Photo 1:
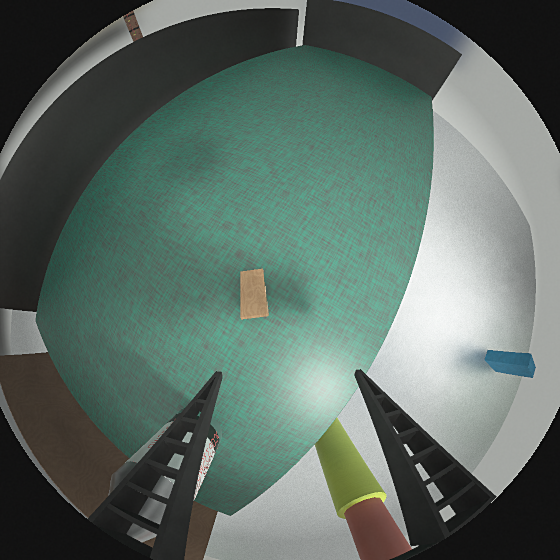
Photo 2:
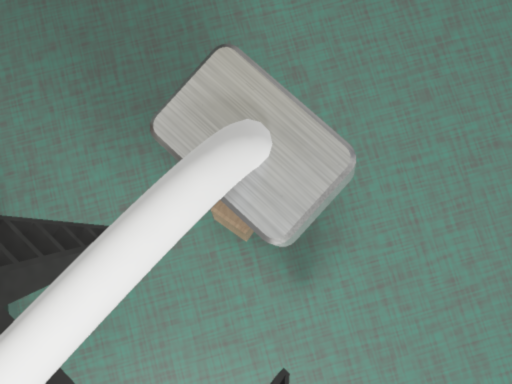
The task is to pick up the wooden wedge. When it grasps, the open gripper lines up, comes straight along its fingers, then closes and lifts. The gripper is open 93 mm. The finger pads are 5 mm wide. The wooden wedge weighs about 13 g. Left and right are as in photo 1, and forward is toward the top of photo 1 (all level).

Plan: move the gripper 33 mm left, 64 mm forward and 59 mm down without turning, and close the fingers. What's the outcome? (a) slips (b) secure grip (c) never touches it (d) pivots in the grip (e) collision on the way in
b

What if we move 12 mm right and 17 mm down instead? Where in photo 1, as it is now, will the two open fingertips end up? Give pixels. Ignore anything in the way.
(242, 368) and (359, 364)

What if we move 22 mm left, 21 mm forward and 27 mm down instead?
(205, 338) and (318, 341)

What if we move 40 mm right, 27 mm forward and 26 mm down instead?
(279, 333) and (384, 328)

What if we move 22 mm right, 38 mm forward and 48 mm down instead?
(259, 318) and (357, 316)

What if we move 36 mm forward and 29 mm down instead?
(230, 321) and (342, 321)

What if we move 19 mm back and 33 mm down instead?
(233, 381) and (339, 380)

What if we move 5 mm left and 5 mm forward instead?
(214, 367) and (348, 366)

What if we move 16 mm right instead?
(244, 375) and (373, 369)
